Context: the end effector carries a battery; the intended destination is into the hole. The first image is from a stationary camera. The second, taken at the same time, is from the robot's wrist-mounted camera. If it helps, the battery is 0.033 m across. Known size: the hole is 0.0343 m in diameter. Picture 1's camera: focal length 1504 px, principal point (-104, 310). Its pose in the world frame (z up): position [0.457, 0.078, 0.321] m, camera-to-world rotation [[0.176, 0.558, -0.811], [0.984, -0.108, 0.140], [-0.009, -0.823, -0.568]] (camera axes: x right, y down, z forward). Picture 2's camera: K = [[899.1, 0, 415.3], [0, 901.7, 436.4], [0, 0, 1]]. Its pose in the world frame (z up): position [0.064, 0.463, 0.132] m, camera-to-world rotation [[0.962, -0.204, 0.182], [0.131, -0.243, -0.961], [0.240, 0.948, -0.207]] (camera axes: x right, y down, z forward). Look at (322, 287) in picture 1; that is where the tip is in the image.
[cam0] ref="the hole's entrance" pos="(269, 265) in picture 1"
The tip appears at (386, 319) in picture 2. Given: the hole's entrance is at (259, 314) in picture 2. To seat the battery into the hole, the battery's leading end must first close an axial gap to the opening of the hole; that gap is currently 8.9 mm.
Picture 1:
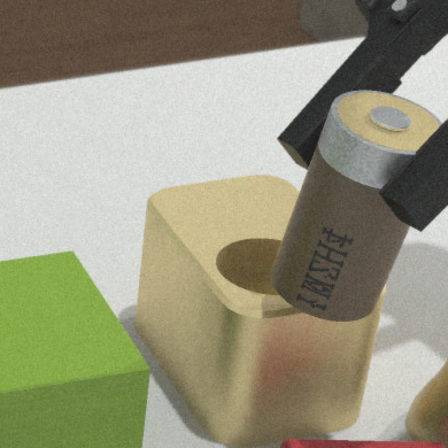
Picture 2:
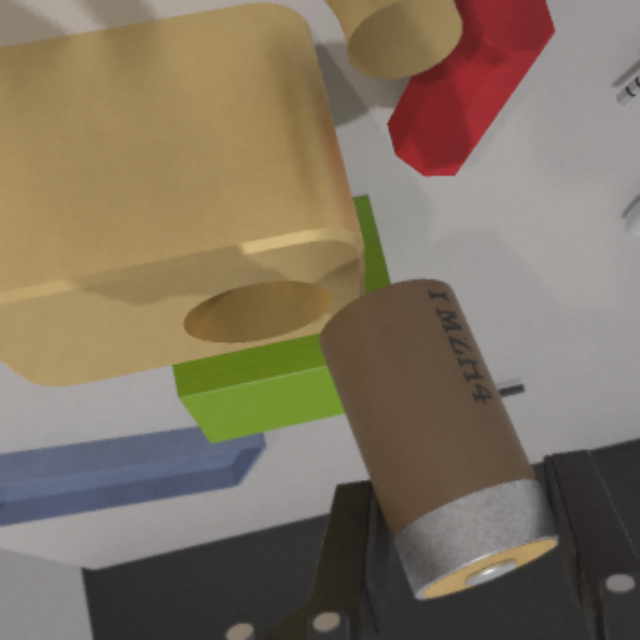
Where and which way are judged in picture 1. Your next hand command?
Tilt the battery's back end 9 degrees left and 2 degrees away from the camera, pivoting on its tip. Shift the battery 17.4 mm left and 22.1 mm away from the camera. Then slide it straight in.
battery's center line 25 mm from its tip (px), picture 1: (348, 222)
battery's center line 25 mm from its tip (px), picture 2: (426, 416)
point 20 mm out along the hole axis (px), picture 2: (277, 396)
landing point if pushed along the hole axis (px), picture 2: (377, 283)
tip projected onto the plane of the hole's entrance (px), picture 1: (318, 311)

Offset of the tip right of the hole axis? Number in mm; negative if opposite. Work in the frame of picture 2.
28.1

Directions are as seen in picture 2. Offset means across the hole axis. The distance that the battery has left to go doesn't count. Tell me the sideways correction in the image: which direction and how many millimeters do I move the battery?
Left, 28.1 mm
